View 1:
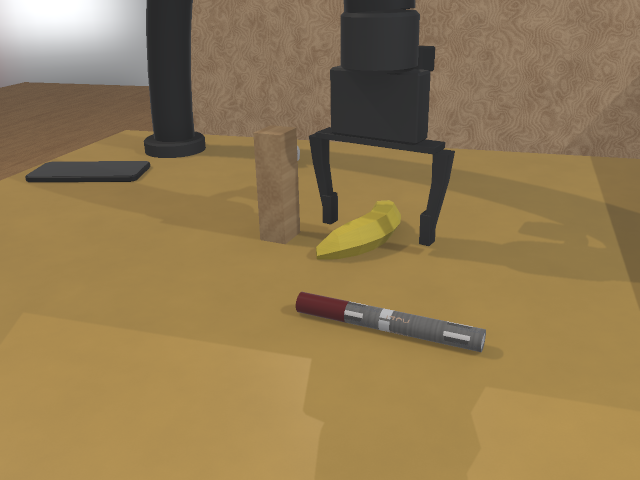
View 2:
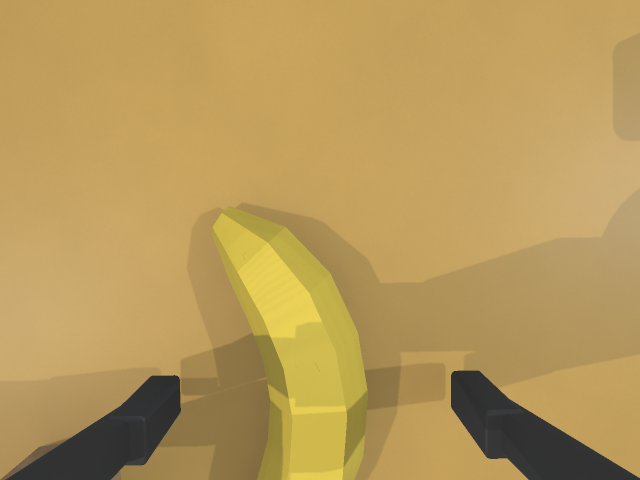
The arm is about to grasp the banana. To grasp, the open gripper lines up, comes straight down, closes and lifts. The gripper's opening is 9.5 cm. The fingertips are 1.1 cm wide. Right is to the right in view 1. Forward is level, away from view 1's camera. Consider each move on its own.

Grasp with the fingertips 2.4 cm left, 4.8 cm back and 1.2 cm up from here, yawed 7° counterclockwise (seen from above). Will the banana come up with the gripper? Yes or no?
No

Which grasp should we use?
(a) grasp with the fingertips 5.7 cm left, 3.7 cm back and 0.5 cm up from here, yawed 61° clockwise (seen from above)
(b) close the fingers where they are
(b)

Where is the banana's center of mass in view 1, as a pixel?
(370, 227)
